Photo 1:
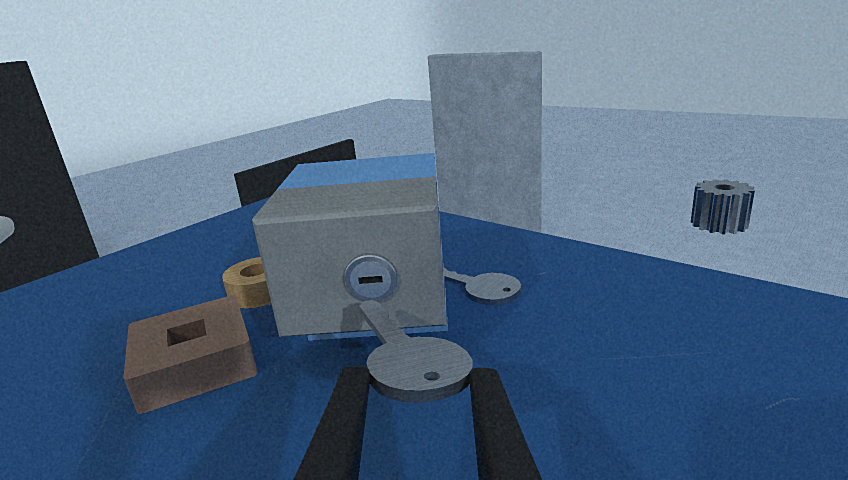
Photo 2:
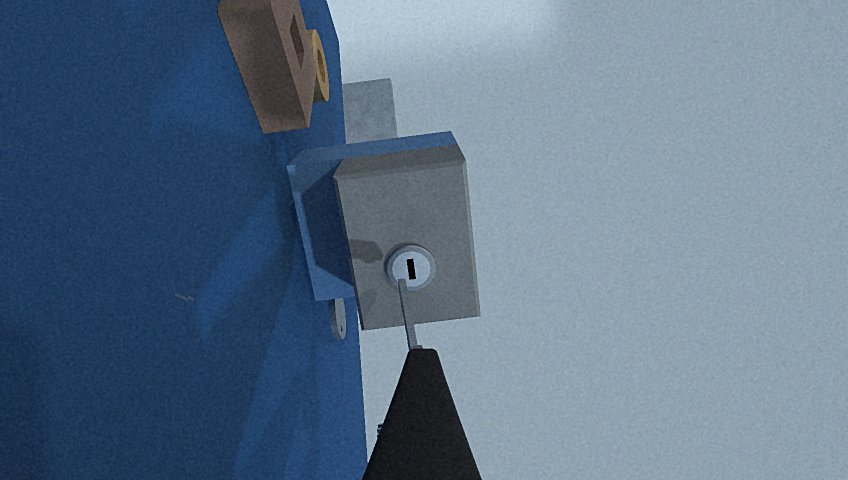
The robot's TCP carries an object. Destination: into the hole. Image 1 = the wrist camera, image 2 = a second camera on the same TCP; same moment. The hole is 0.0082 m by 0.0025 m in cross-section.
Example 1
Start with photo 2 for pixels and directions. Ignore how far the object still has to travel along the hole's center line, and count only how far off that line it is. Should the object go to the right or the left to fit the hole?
It should go to the right.
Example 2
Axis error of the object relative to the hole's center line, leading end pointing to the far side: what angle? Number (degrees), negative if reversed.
-23
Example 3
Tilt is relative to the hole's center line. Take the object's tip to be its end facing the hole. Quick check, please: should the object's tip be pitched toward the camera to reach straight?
No
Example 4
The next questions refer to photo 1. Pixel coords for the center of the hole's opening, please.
(370, 279)
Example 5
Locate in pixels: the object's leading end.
(368, 303)
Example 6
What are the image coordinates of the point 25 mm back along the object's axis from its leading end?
(394, 335)
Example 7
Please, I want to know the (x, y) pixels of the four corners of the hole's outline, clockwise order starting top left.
(358, 277), (382, 275), (382, 282), (359, 283)
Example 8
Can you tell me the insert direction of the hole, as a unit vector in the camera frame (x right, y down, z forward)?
[0.00, -0.40, 0.92]
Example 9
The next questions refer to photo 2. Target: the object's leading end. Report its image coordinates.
(401, 280)
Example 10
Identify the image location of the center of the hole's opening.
(411, 269)
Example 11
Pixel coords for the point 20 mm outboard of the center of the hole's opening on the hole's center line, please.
(411, 293)
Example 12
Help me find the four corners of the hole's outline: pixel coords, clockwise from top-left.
(406, 259), (413, 258), (416, 279), (409, 279)
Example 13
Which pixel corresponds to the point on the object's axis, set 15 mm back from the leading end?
(407, 314)
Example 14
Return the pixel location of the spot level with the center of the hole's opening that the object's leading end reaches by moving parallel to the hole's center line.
(401, 269)
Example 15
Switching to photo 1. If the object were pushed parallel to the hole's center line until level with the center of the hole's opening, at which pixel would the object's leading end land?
(371, 289)
